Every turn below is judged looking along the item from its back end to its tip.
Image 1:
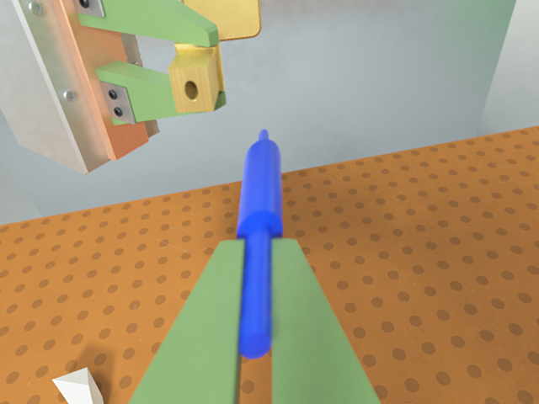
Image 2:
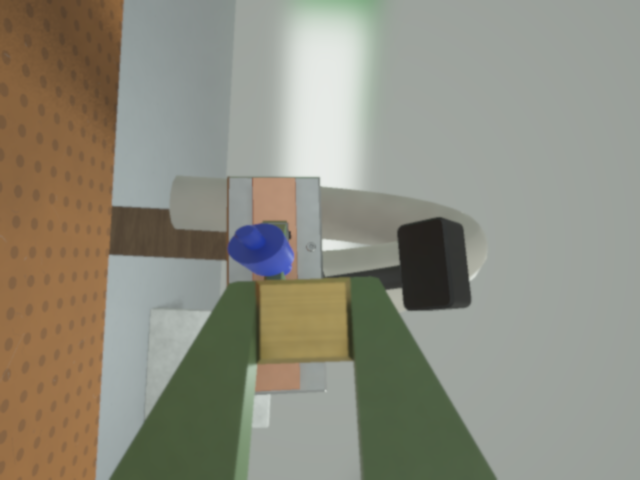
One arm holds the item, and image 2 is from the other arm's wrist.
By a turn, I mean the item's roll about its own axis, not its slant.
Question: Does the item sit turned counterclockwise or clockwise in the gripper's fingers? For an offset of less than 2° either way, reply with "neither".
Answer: clockwise
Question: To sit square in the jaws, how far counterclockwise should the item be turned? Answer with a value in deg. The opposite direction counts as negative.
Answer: +16.0
